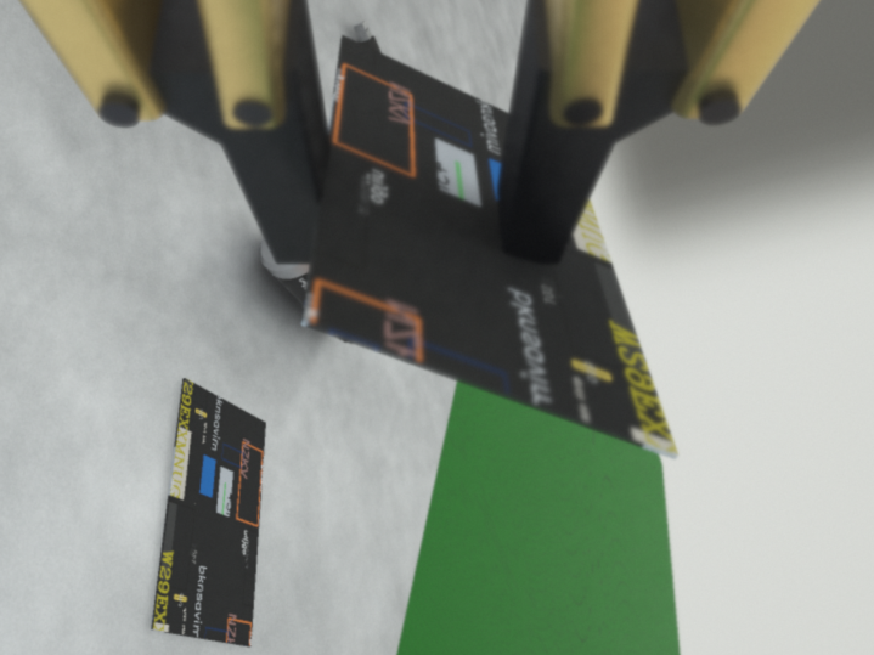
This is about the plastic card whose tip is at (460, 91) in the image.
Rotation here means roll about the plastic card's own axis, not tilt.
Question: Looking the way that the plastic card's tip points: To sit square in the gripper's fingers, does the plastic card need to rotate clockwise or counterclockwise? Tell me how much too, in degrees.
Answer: 27° counterclockwise
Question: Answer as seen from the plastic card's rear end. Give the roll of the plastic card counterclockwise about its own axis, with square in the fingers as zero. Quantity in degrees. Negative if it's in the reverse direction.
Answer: -27
